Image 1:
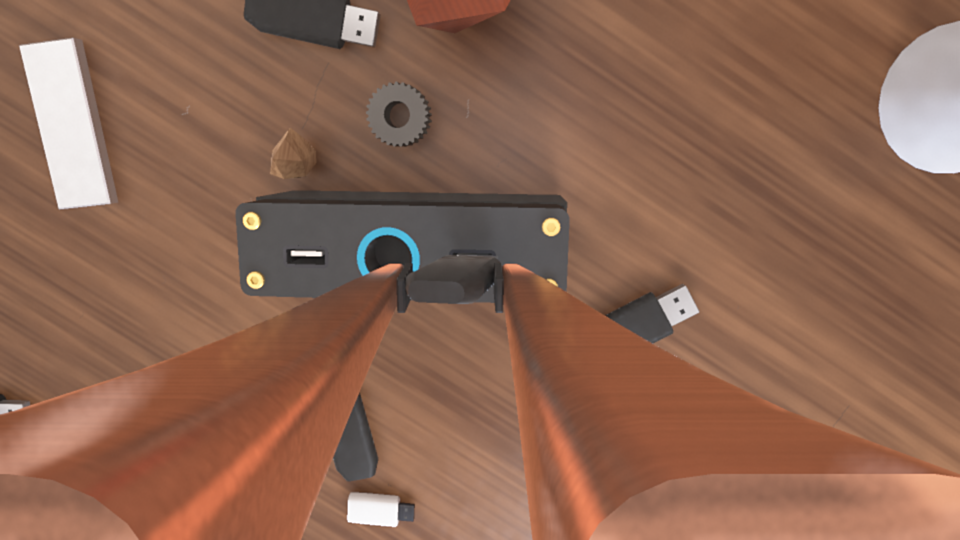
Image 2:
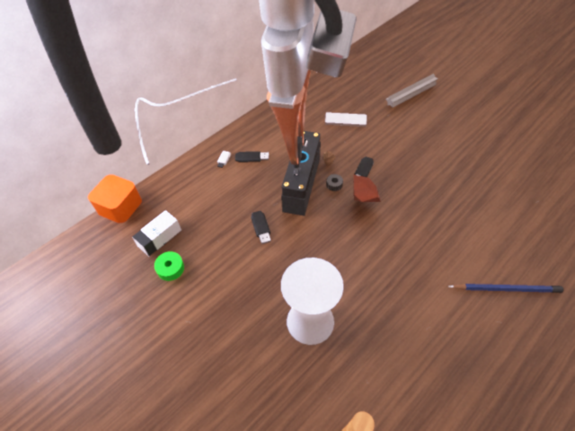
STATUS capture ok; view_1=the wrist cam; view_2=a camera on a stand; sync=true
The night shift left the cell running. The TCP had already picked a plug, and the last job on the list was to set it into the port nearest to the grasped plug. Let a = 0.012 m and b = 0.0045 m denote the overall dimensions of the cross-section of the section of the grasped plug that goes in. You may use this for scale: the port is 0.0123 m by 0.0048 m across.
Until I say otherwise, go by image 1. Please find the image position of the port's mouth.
(472,260)
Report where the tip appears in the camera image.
(478,262)
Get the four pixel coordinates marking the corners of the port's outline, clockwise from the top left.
(452,252), (492,253), (492,269), (452,268)
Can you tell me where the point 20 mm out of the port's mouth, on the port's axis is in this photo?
(466,273)
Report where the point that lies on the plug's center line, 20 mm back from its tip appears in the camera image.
(463,272)
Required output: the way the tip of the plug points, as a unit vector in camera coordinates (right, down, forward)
[0.19, -0.15, 0.97]
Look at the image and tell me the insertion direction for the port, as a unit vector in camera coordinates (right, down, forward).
[0.06, -0.20, 0.98]
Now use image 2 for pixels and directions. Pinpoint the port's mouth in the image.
(296,171)
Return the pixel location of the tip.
(296,171)
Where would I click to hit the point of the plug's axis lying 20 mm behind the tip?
(297,159)
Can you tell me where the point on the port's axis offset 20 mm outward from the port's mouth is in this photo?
(296,160)
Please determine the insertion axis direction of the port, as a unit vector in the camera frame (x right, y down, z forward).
[0.03, 0.58, 0.81]
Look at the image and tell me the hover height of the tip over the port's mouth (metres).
0.0031
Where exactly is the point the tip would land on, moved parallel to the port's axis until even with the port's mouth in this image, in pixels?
(296,172)
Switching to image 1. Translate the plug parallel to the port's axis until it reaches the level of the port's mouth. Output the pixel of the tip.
(478,260)
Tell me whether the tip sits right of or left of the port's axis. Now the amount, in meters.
0.0020 m right
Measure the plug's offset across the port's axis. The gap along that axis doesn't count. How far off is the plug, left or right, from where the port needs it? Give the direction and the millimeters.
2.0 mm right
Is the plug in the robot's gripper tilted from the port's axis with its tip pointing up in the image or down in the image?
Down
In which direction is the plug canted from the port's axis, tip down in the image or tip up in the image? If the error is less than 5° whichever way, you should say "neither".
neither
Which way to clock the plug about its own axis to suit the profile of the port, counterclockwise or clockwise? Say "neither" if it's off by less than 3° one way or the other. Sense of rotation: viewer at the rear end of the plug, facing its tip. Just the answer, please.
neither
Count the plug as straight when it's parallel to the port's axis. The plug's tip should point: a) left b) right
a
